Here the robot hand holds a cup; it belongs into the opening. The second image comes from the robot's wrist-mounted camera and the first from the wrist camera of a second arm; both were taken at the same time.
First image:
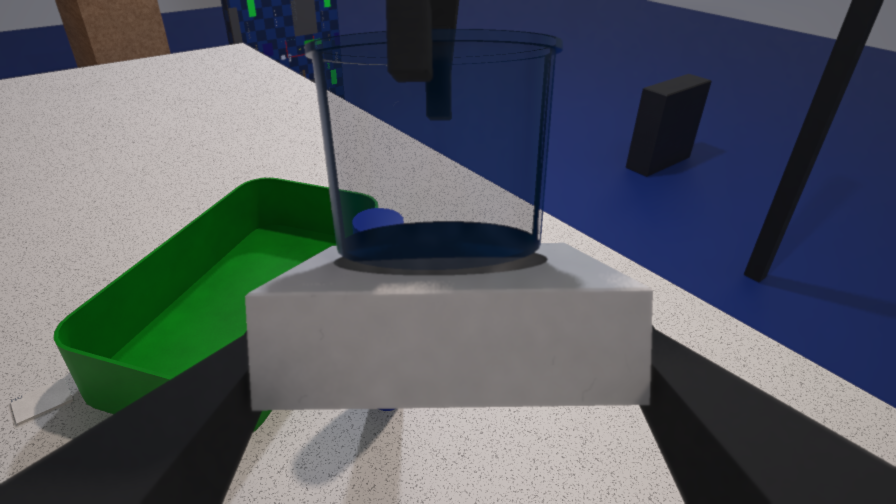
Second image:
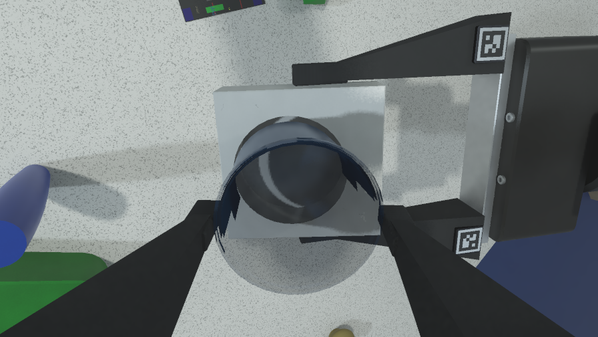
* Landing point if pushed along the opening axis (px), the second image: (289, 173)
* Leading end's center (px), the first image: (439, 242)
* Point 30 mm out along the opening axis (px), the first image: (438, 142)
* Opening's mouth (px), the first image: (440, 258)
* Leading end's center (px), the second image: (289, 176)
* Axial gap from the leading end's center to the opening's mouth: 4.0 mm
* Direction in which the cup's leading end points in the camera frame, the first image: [0.02, 0.97, 0.24]
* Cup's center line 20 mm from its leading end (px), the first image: (437, 166)
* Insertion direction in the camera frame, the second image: [0.01, -0.32, 0.95]
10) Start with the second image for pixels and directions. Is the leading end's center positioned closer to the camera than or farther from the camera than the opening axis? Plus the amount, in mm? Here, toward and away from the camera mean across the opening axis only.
0.5 mm farther
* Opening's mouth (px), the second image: (290, 172)
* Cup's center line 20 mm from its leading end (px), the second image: (293, 191)
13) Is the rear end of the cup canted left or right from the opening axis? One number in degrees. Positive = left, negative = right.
-7
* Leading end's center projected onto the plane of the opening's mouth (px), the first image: (439, 258)
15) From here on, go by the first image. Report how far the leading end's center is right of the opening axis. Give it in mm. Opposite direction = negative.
-0.4
